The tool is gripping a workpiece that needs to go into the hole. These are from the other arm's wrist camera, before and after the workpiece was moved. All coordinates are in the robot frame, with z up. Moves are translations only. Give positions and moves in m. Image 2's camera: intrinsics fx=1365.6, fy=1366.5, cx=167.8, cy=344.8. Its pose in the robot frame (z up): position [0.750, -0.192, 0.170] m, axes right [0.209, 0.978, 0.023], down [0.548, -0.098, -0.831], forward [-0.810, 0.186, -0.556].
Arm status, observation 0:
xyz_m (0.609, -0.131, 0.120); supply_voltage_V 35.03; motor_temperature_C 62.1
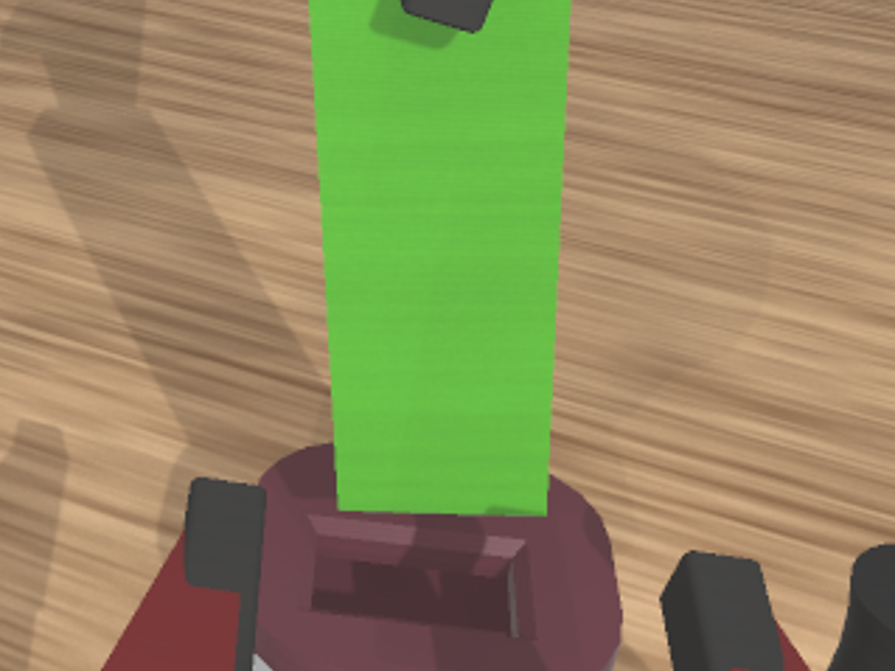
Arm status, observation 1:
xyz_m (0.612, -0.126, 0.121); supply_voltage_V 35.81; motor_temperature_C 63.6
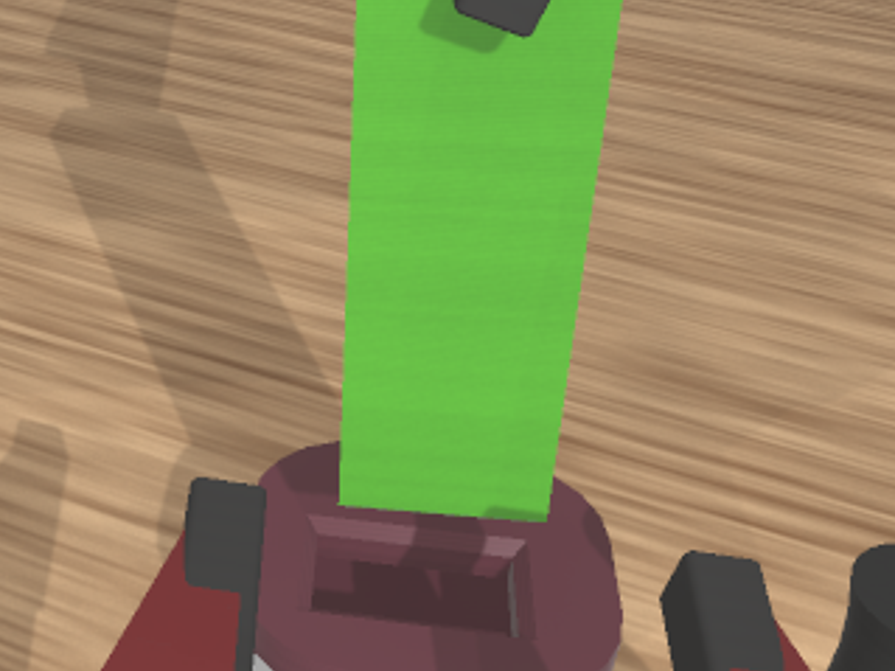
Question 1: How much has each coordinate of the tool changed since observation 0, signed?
(0.003, 0.005, 0.001)
